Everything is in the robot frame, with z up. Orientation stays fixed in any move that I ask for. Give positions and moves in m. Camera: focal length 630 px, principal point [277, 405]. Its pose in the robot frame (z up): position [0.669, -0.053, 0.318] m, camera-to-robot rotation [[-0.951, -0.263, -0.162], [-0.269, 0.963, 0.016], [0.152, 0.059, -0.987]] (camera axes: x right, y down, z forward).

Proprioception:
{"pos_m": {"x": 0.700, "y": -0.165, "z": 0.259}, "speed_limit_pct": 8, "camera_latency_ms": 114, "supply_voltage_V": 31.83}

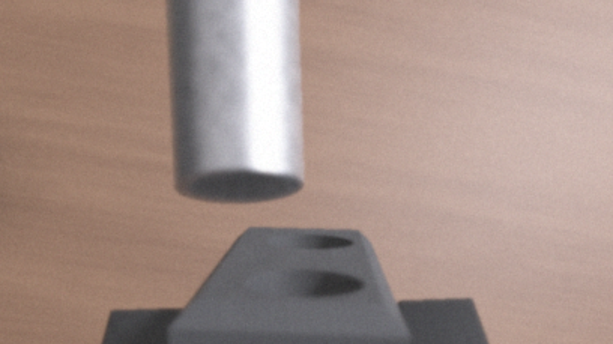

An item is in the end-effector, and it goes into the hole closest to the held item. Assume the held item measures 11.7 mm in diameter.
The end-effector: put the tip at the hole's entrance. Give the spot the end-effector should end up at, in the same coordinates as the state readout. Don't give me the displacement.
{"x": 0.691, "y": -0.160, "z": 0.253}
